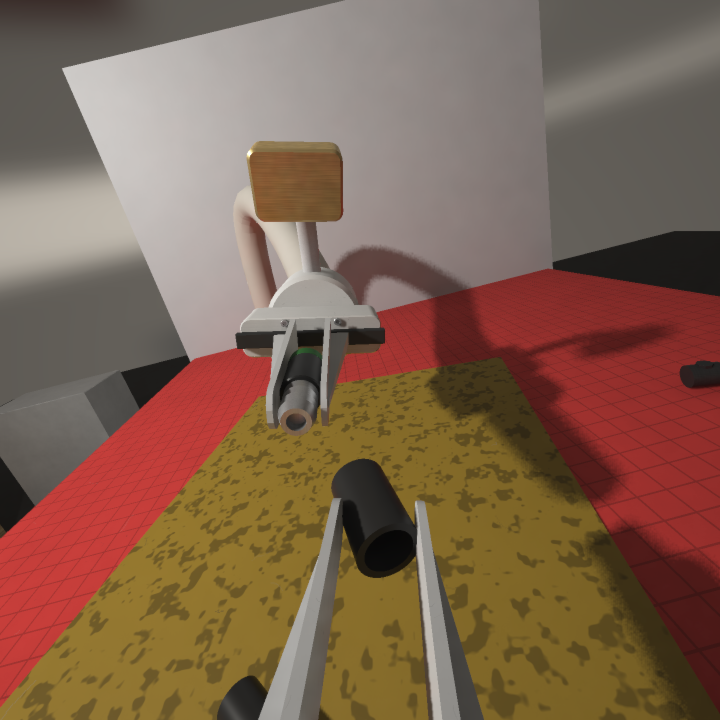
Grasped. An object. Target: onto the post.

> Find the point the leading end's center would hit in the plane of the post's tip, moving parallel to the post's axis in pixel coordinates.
(356, 464)

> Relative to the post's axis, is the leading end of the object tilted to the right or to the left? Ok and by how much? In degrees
13° left

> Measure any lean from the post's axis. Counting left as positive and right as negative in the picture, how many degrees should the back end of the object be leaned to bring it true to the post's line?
13°

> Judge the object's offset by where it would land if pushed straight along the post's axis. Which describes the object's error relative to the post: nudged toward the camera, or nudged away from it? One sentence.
It's nudged away from the camera.

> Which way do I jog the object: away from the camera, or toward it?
toward

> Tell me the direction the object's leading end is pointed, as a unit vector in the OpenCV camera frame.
[-0.32, -0.33, 0.89]

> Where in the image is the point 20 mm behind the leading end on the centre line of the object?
(375, 521)

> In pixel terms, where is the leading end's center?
(357, 481)

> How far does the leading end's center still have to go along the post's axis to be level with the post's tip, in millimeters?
9.9 mm

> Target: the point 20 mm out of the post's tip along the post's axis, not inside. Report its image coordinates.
(289, 454)

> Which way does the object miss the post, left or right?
right

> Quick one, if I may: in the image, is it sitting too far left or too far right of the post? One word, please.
right

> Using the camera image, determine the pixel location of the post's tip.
(296, 422)

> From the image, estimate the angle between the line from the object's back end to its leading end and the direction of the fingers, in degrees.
22

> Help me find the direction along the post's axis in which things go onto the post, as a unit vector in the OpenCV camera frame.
[-0.09, -0.34, 0.94]
